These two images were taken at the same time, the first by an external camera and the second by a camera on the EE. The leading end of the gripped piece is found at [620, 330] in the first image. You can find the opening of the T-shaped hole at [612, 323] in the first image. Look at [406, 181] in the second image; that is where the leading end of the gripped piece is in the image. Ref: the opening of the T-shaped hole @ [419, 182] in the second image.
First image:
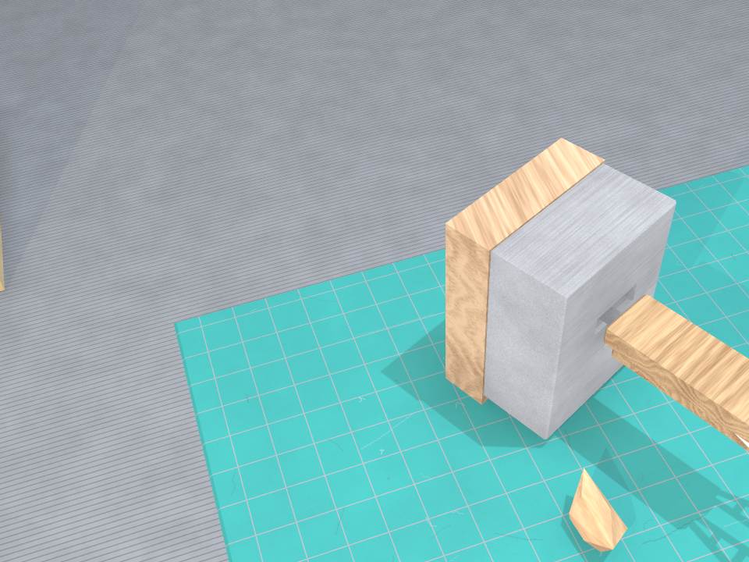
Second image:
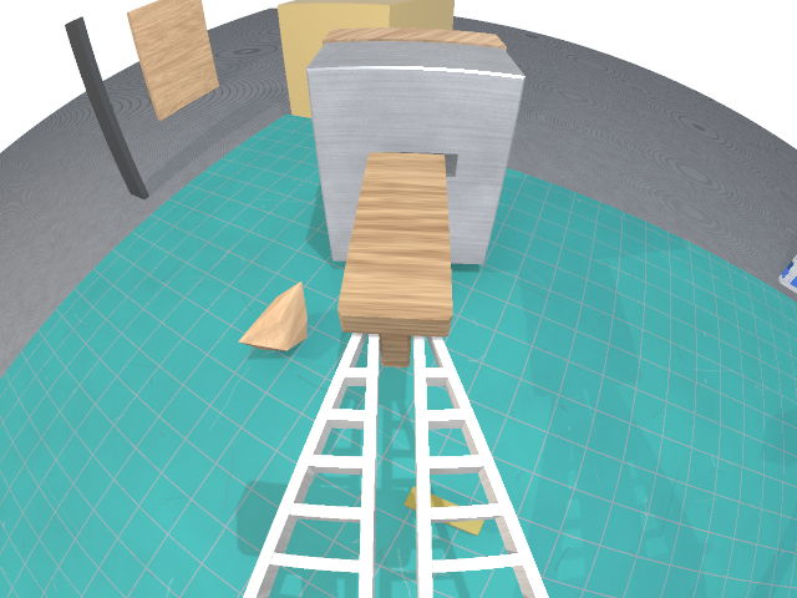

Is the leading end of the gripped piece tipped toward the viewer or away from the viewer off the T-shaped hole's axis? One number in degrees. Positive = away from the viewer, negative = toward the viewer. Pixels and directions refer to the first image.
0
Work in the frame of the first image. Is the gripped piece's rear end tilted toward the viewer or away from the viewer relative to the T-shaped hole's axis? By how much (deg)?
0°
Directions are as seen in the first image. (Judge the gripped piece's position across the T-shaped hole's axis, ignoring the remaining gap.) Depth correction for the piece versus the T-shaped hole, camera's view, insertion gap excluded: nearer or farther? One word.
farther
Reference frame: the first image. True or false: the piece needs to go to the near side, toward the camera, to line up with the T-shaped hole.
False
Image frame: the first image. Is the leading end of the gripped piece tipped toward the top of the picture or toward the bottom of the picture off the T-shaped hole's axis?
Up
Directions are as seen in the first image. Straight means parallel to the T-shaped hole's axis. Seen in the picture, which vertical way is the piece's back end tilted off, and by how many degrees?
Down, 2°
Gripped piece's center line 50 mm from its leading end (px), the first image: [701, 385]
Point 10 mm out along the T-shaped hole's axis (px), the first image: [628, 332]
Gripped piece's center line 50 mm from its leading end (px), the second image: [400, 258]
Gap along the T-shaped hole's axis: 8.6 mm
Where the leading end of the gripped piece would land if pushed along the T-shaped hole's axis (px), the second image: [406, 171]
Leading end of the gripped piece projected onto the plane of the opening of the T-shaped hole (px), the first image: [607, 322]
